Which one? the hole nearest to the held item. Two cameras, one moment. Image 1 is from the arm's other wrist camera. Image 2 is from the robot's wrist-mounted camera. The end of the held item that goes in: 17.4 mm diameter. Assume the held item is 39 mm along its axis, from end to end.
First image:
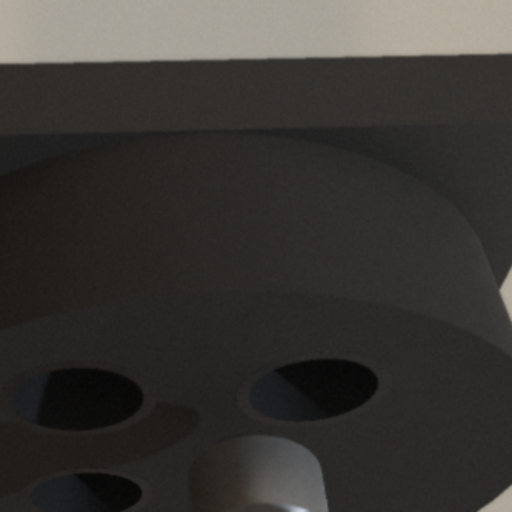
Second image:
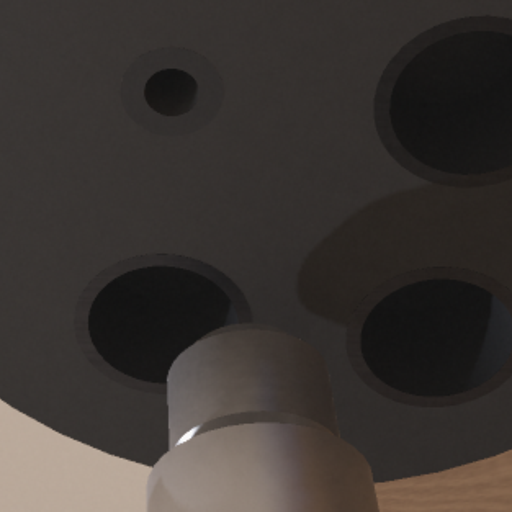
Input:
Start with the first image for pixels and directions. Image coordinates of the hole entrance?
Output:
[313, 391]
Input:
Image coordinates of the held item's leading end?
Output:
[252, 459]
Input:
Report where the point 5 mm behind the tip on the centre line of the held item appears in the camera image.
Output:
[255, 494]
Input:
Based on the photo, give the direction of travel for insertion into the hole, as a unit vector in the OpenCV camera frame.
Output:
[-0.05, -0.68, 0.73]
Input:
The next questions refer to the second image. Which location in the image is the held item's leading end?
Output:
[245, 357]
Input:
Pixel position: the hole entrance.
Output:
[163, 325]
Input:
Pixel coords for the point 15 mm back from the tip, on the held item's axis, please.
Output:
[260, 497]
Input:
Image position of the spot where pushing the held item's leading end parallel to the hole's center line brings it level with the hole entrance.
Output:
[241, 307]
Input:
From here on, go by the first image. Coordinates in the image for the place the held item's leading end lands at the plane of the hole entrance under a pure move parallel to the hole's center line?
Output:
[245, 405]
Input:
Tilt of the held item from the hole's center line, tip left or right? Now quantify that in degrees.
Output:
right, 1 degree
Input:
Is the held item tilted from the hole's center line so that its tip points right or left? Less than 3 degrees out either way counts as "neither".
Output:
neither
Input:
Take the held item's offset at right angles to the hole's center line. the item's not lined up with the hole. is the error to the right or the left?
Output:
to the left
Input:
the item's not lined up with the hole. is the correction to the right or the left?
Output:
to the right
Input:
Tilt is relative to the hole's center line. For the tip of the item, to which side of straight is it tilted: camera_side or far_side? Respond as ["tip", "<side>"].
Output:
["tip", "far_side"]
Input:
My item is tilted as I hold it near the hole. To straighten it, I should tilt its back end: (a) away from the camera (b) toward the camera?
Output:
a
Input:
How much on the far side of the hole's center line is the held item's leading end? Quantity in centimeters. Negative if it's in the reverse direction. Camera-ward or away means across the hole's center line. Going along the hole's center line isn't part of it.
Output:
0.1
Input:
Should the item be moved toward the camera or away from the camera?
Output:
toward the camera
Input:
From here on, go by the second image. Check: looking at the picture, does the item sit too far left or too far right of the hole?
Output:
Too far right
